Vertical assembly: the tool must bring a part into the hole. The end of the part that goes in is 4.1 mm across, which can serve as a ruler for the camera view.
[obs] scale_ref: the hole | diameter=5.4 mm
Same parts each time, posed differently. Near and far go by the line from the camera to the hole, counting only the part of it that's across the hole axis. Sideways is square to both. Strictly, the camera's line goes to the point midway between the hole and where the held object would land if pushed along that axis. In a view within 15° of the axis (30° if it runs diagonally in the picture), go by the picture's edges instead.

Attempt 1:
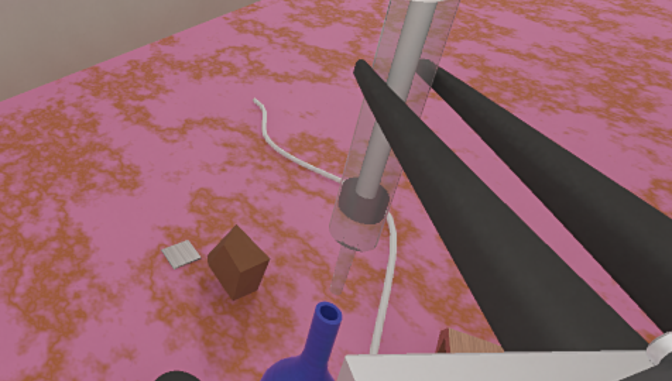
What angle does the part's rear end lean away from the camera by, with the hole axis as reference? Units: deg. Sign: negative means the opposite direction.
0

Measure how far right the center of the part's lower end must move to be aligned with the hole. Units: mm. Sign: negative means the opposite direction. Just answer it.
0.0

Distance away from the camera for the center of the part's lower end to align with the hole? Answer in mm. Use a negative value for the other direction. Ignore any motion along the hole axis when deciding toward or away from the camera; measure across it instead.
0.0

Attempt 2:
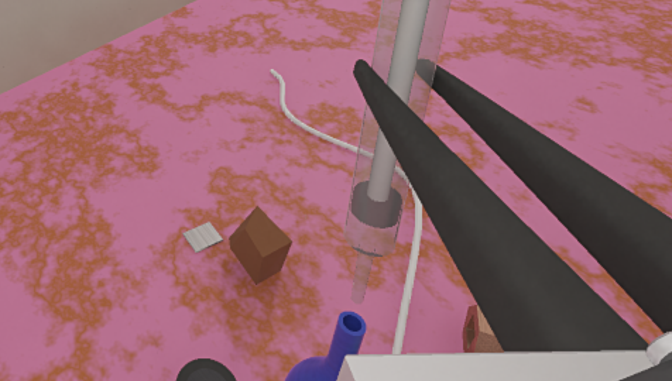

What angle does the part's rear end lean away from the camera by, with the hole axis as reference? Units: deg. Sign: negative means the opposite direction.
+6

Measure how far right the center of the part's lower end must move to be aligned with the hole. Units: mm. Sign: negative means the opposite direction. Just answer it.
+0.6

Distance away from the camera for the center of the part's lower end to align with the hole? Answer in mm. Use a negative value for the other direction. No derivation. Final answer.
-1.0

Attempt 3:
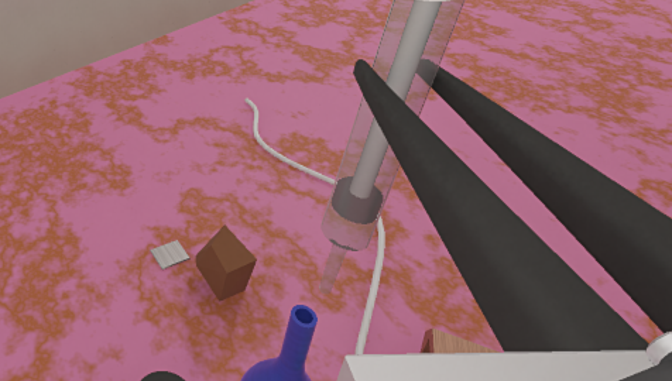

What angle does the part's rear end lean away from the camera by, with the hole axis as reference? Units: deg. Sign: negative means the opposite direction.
+1

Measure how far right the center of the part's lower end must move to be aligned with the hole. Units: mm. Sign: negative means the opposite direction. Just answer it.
-3.5

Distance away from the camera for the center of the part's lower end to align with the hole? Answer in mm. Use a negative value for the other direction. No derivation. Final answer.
-2.2

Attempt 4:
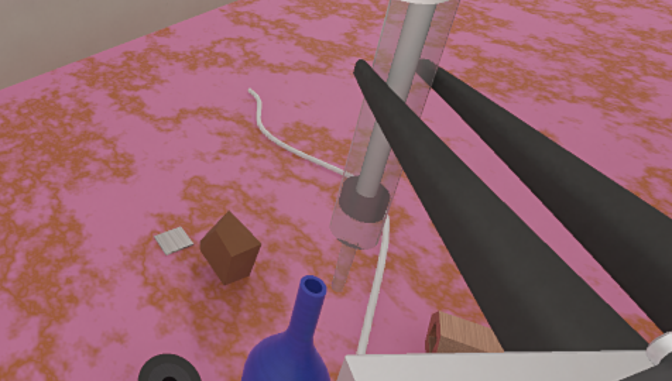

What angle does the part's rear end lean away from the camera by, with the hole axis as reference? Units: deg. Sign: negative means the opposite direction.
-1

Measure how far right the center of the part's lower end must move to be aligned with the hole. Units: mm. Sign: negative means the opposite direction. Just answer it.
-6.3

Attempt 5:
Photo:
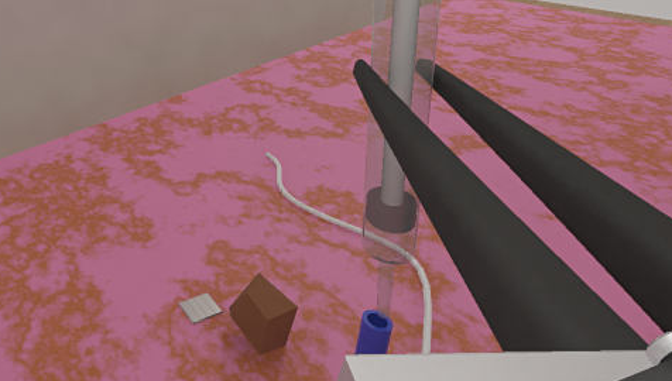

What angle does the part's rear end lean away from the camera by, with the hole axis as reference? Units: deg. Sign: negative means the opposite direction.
-6

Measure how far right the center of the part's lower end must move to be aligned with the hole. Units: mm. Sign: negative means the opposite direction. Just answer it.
-1.0

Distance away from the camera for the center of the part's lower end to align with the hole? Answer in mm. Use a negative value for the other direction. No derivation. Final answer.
-1.4

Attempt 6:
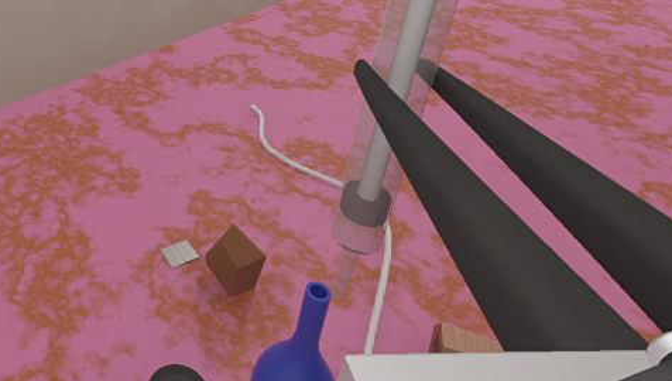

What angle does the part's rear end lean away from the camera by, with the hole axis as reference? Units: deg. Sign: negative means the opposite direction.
0

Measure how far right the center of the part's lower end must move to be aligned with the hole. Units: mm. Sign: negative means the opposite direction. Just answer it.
-5.7

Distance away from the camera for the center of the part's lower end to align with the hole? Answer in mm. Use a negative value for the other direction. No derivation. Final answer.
+9.0

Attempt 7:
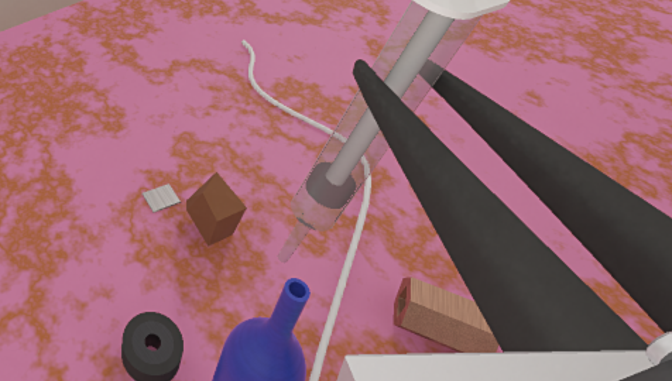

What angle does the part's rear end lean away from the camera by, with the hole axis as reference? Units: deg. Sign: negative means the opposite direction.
+5

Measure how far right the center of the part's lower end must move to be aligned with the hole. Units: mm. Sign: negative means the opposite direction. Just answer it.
+7.5

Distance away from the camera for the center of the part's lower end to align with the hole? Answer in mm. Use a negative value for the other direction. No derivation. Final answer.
-2.8

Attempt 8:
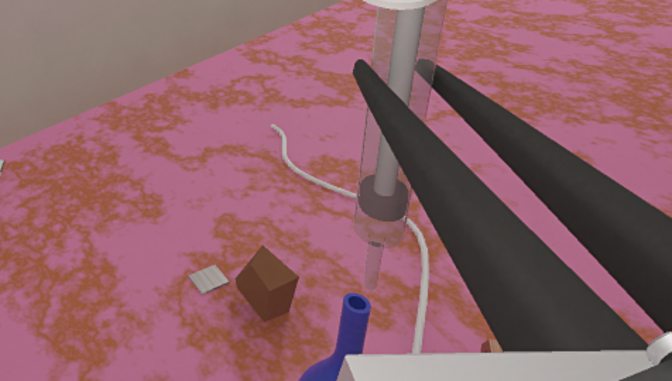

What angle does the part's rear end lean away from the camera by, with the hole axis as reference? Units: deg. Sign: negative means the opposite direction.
-8

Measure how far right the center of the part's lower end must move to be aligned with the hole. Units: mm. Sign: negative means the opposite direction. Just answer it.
-2.6

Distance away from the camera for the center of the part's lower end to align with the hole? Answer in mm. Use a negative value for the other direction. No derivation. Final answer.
+0.8
